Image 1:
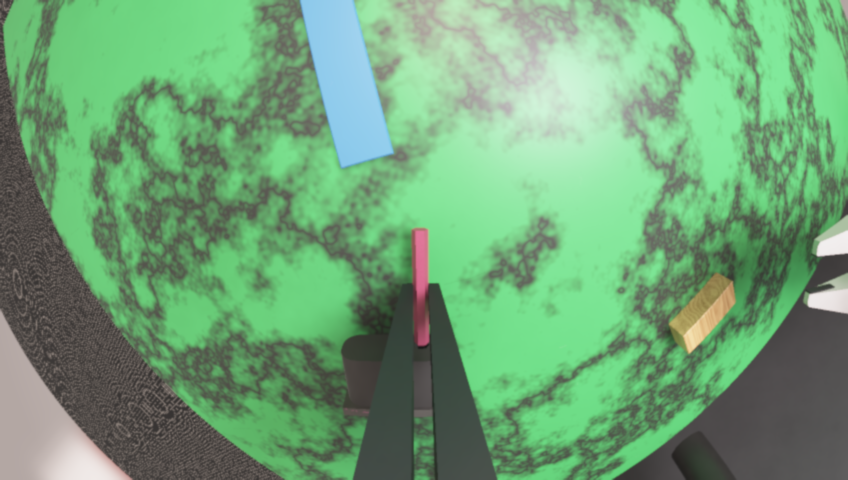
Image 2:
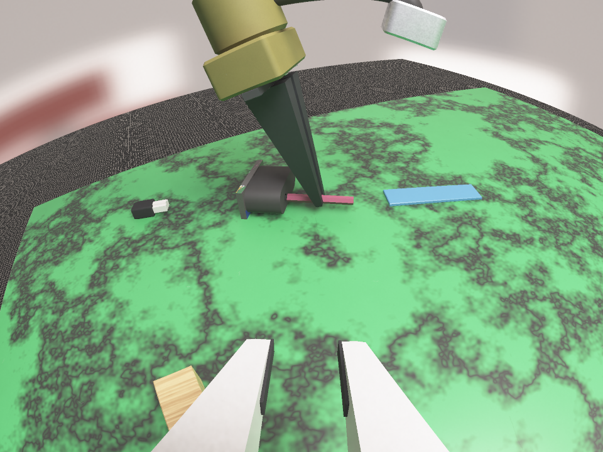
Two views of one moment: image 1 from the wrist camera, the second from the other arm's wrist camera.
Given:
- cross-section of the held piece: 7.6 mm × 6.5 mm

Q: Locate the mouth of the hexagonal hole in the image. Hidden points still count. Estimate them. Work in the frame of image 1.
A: (421, 344)
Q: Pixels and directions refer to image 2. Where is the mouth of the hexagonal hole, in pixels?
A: (285, 197)
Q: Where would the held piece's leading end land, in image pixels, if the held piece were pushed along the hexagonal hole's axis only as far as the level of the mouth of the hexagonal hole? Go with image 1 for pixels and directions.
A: (421, 344)
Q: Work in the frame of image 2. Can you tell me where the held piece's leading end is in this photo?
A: (287, 197)
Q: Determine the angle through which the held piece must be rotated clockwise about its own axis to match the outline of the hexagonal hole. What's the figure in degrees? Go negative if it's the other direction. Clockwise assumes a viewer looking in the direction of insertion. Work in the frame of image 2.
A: 0
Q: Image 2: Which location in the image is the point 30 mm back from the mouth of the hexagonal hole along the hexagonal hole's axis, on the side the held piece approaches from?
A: (318, 199)
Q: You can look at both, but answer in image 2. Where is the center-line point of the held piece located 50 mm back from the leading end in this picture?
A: (342, 200)
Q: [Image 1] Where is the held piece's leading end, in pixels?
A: (421, 341)
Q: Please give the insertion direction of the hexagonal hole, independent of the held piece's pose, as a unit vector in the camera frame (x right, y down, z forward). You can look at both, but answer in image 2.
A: [-0.98, -0.06, 0.18]
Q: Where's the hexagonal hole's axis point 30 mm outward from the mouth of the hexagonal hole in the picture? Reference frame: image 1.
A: (420, 293)
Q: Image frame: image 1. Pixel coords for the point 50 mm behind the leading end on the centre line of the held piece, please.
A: (420, 249)
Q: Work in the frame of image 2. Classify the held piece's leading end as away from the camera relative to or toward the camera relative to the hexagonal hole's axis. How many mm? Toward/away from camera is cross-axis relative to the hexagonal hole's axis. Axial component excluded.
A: 0.0 mm
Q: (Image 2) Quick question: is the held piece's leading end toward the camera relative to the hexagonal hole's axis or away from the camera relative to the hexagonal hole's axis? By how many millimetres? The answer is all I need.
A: 0.0 mm
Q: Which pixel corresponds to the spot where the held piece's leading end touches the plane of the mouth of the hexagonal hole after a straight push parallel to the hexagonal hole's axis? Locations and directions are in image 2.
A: (285, 197)
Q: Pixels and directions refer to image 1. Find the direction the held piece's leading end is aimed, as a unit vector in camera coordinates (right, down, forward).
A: [0.01, 0.96, 0.29]
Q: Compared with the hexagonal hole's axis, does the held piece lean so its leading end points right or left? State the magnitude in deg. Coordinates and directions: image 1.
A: 0 degrees
